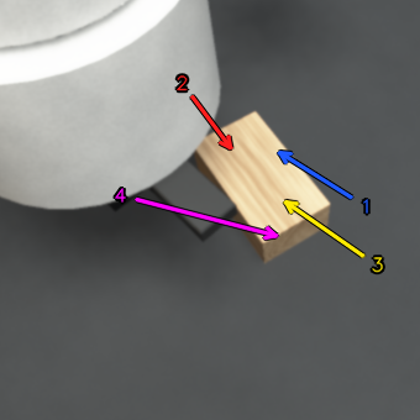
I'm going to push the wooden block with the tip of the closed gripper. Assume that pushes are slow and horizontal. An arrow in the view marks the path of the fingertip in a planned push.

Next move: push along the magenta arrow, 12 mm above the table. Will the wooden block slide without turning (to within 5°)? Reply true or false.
false
